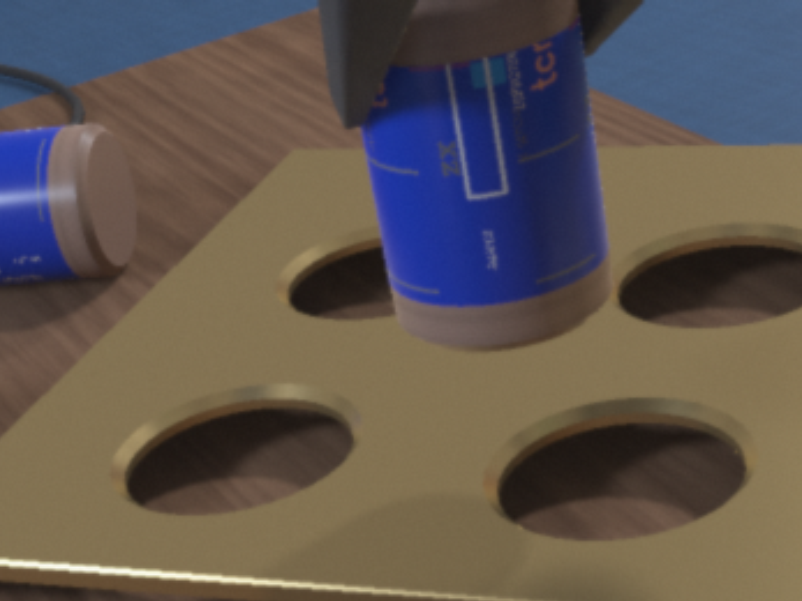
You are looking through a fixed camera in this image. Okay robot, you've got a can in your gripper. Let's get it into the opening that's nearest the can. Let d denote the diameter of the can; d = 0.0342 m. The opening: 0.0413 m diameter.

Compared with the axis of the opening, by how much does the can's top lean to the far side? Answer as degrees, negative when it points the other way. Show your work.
Lower end at (506, 310)
30 mm back along its center line: (477, 126)
If it were straight, that would be at (477, 129)
The difference has a component of 3.2 px to the far side
At about 2.41 px/mm, that's 3.2 / 2.41 = 1.3 mm
Its top leans asin(1.3 / 30) = 2° that way, so its lower end points to the near side
Answer: +2
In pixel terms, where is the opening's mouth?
(619, 465)
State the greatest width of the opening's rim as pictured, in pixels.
251
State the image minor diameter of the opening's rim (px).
127
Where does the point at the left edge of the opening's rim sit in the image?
(495, 483)
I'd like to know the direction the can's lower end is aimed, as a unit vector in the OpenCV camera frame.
[0.15, 0.86, 0.50]
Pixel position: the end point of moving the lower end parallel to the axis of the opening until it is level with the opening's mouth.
(533, 477)
